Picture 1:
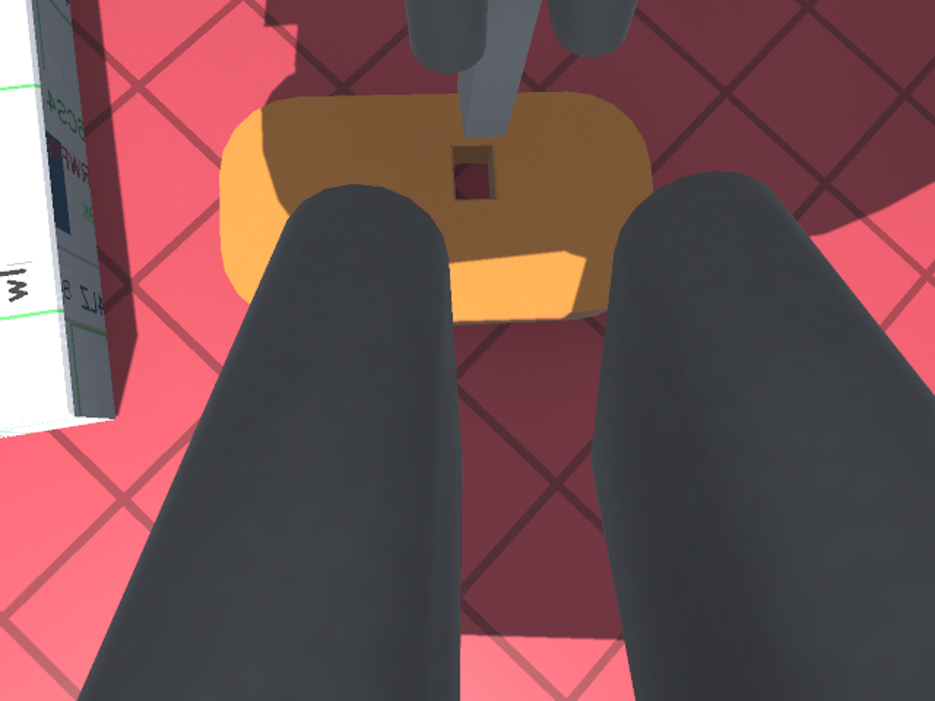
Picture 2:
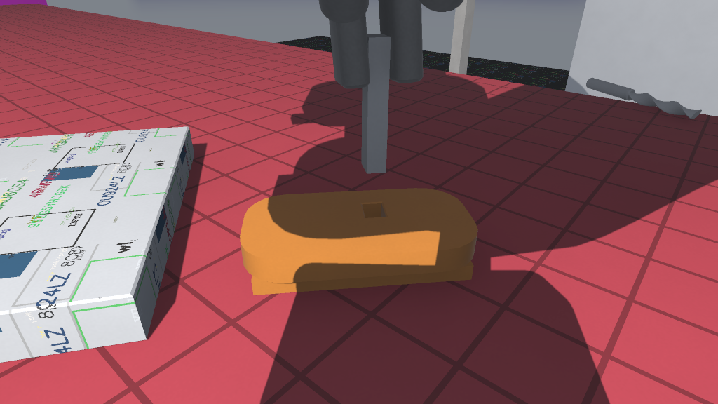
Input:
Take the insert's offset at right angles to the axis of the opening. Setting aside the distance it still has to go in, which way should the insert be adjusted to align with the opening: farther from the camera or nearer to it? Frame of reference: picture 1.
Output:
Nearer

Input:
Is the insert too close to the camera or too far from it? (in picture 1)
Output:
Too far

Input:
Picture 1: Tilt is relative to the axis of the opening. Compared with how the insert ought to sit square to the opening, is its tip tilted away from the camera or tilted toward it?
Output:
Toward it

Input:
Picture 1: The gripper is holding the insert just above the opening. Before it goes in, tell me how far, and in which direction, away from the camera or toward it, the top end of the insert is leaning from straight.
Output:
2 degrees, away from the camera

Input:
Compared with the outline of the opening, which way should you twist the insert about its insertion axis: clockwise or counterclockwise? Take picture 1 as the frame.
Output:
Twist it clockwise.

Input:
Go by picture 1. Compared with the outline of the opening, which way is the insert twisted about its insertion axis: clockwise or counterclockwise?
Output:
It's twisted counterclockwise.

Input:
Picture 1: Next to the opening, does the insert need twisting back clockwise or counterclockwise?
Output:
clockwise

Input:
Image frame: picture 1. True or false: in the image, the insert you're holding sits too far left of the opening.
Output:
True

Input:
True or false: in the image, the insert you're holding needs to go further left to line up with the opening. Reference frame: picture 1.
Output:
False
